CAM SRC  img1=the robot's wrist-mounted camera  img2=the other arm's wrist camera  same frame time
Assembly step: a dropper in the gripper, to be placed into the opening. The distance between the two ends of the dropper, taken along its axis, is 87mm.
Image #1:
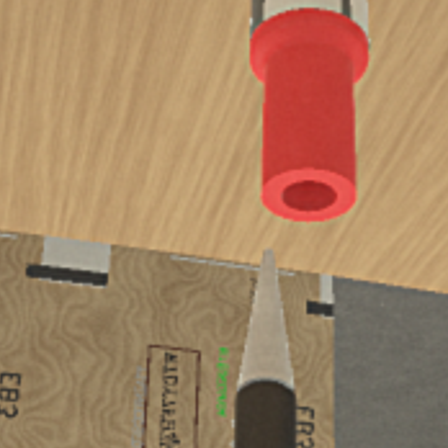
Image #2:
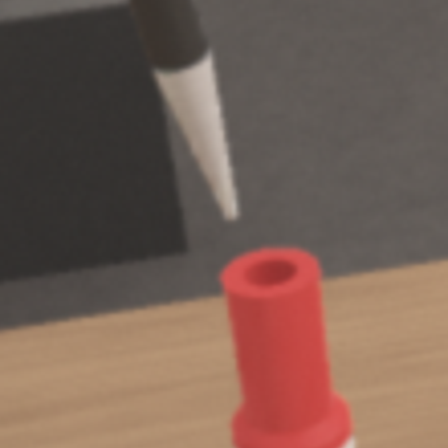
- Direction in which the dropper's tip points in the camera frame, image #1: [-0.01, -0.87, 0.50]
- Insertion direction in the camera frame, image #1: [0.00, -0.93, 0.36]
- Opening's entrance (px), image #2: x=270, y=272
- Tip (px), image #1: x=268, y=251
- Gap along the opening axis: 15.7 mm
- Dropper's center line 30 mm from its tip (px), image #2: x=175, y=42
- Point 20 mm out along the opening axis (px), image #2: x=255, y=165
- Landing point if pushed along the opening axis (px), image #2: x=244, y=300
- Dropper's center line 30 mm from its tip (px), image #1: x=265, y=409
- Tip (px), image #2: x=232, y=216
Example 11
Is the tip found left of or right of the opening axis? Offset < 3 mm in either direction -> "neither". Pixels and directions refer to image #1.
Left
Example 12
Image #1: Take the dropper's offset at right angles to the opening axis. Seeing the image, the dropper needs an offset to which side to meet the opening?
The right
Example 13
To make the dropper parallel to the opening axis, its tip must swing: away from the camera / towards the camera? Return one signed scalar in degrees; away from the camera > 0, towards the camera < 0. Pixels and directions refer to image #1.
-9
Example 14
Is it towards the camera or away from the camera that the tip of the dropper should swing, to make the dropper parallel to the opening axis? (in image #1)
Towards
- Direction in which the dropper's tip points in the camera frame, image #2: [0.23, 0.78, 0.58]
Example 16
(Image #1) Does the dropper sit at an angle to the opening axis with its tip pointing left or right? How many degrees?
0 degrees
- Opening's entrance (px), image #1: x=308, y=196
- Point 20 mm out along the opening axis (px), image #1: x=308, y=297
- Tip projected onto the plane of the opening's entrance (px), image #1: x=270, y=171
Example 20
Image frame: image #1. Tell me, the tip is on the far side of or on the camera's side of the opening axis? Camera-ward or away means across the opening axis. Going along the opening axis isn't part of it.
Camera's side
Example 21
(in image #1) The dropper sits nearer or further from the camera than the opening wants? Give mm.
Nearer, 7.3 mm.
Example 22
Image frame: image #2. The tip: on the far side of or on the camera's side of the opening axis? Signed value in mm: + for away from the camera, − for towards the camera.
-8.5
